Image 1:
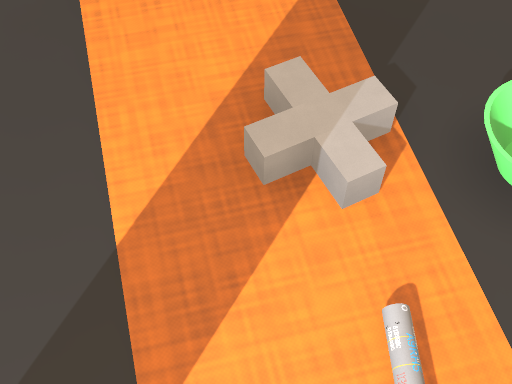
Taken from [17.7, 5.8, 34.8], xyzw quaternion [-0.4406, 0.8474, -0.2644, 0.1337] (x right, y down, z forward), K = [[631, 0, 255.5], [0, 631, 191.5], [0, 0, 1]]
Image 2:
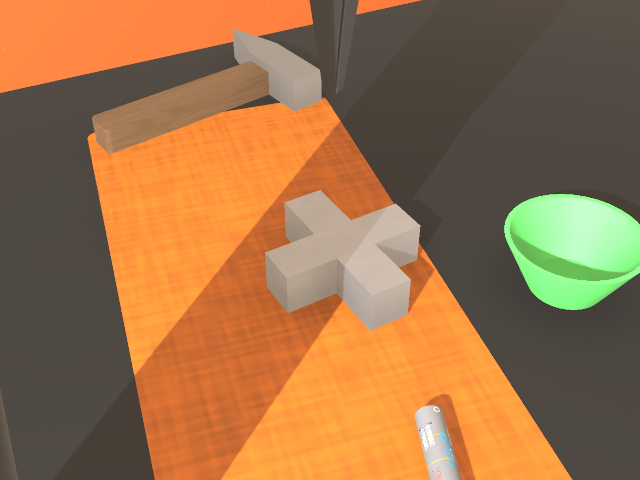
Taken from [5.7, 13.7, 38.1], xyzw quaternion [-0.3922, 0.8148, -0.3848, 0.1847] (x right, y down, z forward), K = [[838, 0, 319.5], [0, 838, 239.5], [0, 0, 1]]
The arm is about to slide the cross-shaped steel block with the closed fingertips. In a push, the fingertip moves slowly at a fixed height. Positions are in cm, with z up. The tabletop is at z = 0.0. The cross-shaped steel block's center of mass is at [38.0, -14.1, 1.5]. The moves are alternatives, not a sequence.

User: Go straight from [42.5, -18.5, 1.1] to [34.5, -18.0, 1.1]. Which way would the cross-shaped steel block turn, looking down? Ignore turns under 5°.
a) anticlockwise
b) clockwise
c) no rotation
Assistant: b

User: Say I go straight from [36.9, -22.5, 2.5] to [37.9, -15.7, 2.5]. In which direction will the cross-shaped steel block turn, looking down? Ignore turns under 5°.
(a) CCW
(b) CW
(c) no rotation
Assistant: c

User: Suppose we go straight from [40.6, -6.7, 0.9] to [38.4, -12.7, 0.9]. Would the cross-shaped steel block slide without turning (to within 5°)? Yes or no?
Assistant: Yes

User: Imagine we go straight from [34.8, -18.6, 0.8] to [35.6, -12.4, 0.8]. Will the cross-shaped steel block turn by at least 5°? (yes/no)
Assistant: yes

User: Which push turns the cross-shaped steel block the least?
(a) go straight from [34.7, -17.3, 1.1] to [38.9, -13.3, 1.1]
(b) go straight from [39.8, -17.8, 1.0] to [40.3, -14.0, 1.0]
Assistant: (a)

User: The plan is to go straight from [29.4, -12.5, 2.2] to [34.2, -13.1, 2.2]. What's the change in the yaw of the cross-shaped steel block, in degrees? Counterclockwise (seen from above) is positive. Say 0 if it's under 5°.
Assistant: 0
